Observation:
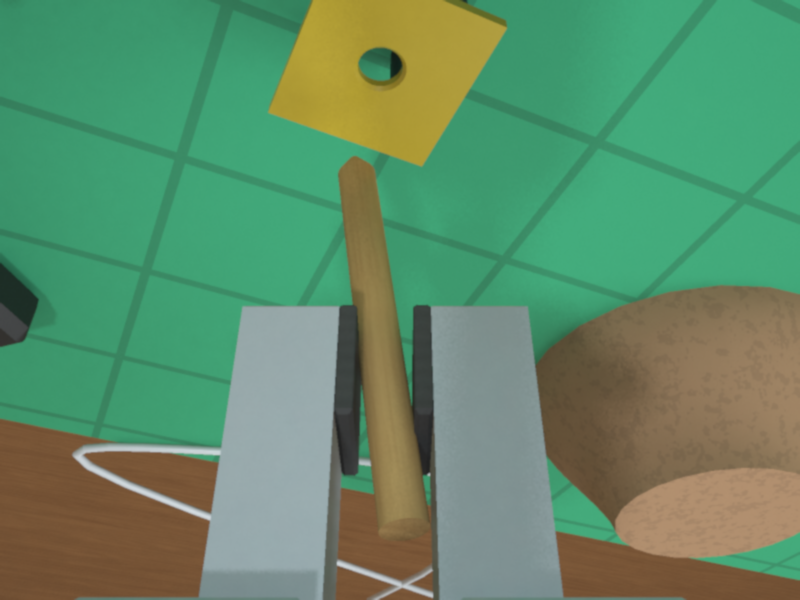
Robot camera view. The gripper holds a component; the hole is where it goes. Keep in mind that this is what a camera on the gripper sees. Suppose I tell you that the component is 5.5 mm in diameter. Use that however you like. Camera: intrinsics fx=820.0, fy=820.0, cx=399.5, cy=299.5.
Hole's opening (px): (380, 69)
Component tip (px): (354, 159)
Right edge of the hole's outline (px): (402, 70)
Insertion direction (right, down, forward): [0.00, -0.77, 0.64]
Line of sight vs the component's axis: 40 degrees
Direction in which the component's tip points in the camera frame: [-0.12, -0.76, 0.64]
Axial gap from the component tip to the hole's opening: 7 mm
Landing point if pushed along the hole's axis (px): (356, 130)

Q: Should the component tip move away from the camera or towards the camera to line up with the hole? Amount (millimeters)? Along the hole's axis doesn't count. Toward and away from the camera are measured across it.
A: Towards, 11 mm

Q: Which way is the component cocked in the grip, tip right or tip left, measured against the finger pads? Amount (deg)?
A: Left, 7 degrees

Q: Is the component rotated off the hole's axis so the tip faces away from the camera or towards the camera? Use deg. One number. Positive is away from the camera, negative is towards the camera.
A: 0

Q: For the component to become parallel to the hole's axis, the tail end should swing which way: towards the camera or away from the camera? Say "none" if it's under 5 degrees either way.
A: none

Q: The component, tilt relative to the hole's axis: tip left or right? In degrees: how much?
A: Left, 7 degrees

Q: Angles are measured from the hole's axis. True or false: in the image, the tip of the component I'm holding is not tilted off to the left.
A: False
